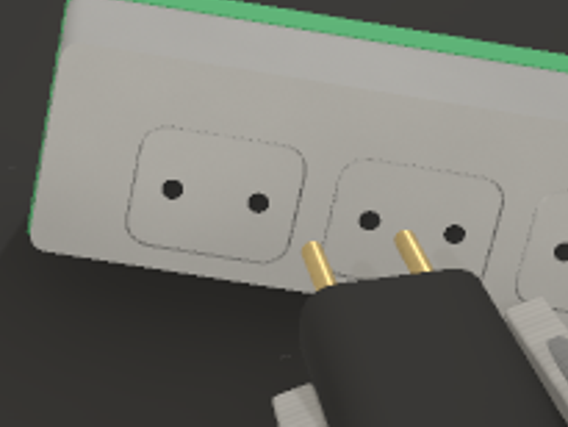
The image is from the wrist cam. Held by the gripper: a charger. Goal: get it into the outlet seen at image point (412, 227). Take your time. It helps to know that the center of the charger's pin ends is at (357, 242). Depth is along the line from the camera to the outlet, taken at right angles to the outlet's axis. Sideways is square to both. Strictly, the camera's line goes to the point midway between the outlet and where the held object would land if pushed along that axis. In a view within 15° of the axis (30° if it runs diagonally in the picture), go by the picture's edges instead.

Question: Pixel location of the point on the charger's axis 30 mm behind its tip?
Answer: (414, 364)
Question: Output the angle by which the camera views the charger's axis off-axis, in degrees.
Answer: 43.3°
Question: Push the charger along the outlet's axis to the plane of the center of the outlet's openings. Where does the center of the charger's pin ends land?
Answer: (339, 186)
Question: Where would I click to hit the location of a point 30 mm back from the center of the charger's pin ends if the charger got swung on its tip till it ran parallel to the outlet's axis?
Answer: (394, 356)
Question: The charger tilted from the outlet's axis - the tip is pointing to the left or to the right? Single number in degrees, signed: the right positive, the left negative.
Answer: -5.3
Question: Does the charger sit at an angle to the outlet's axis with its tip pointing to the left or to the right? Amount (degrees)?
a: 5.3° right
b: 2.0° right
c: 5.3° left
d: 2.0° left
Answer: c
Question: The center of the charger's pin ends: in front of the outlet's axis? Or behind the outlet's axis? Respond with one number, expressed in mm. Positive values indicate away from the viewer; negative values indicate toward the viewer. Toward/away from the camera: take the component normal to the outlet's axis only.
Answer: -15
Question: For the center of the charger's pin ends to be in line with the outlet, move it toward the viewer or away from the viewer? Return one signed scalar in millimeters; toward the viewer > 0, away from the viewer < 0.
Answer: -15
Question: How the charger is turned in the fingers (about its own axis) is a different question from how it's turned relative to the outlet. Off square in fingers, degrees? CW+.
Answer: +15.8°
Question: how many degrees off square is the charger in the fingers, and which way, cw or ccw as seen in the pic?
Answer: 15.8° cw
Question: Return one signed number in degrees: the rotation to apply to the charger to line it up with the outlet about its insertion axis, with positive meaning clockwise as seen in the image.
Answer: 12.9
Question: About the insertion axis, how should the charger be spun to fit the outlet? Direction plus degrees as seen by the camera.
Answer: CW 12.9°
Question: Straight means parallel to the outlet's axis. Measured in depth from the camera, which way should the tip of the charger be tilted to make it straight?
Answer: Away from the camera
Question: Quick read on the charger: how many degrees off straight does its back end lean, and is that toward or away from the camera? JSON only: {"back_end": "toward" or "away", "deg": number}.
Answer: {"back_end": "away", "deg": 5.8}
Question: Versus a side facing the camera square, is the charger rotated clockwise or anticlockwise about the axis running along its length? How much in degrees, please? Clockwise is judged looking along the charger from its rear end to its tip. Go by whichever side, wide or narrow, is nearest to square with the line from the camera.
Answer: Clockwise, 21.3°
